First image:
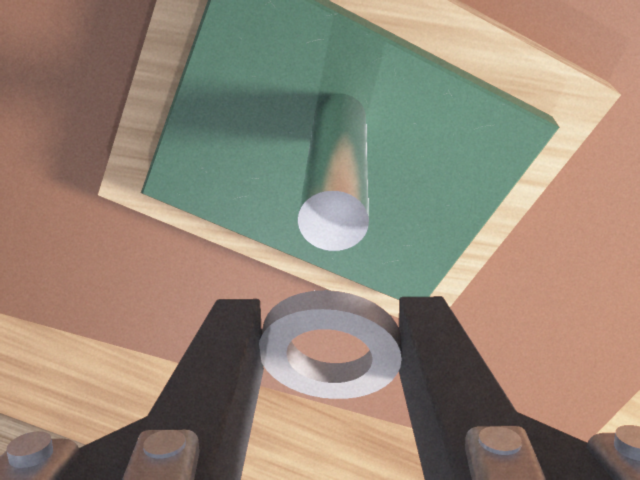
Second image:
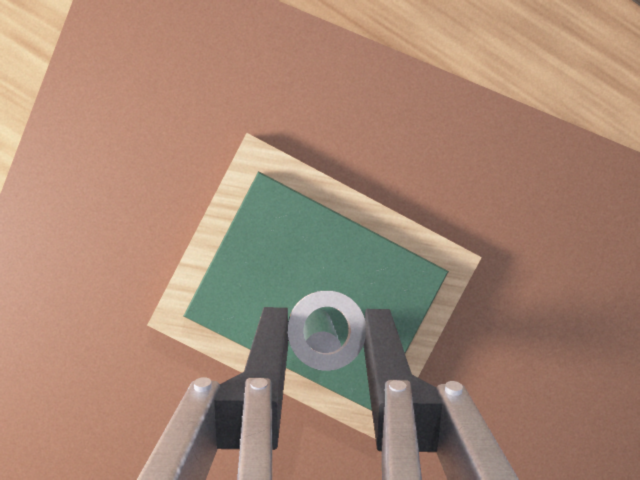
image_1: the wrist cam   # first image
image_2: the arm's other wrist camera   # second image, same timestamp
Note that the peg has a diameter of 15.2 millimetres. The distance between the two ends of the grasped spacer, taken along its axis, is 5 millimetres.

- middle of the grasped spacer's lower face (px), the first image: [331, 337]
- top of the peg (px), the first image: [333, 221]
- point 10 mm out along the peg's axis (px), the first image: [331, 248]
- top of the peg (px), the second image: [322, 350]
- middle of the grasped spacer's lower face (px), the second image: [325, 329]
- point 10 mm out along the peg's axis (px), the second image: [323, 357]
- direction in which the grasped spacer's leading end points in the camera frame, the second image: [-0.10, 0.08, 0.99]
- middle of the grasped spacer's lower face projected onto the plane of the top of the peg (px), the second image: [322, 318]
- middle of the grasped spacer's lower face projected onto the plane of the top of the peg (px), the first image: [335, 269]
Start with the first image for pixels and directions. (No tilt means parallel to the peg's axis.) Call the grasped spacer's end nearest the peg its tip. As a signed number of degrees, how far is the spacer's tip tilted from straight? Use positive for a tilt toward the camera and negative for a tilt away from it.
+8°
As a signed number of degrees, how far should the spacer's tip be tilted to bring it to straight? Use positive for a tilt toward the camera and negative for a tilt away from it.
-8°
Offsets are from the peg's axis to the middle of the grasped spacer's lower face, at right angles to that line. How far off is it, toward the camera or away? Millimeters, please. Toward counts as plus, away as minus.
-12.8 mm
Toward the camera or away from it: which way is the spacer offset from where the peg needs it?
Away
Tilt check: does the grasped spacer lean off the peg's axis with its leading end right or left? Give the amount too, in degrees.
2° right
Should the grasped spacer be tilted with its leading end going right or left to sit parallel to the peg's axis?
left
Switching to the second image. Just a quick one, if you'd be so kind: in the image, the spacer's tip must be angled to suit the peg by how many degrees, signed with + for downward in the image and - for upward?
-7°
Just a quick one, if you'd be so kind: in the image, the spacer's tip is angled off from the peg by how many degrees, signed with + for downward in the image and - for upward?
+7°
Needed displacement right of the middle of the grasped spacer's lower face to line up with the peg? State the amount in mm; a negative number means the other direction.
+0.1
